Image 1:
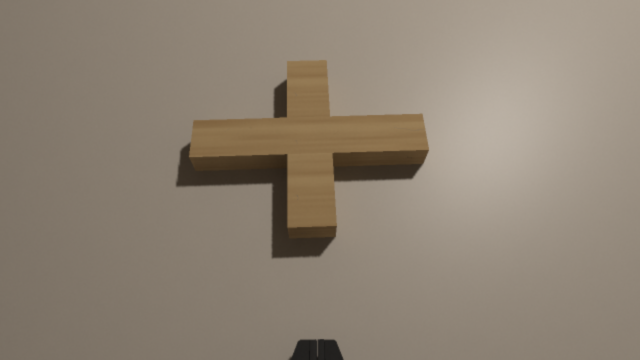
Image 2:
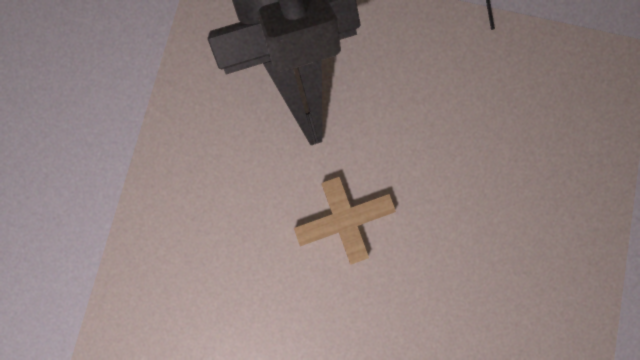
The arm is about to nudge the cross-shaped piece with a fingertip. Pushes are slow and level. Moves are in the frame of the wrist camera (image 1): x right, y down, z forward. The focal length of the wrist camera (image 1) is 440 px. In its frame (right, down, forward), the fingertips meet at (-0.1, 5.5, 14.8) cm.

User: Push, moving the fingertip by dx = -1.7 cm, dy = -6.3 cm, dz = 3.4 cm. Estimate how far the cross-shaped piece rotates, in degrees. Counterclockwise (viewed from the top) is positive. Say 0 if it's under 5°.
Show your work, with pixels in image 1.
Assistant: The push goes from (317, 344) to (276, 161).
In image 1, it goes mostly up.
The center of mass is at (309, 142).
The push's line passes left of the center of mass.
Pushing up, left of the center of mass, turns it clockwise.
Answer: -16

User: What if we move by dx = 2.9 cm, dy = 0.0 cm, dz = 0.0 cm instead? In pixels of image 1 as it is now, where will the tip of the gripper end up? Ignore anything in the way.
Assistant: (404, 344)
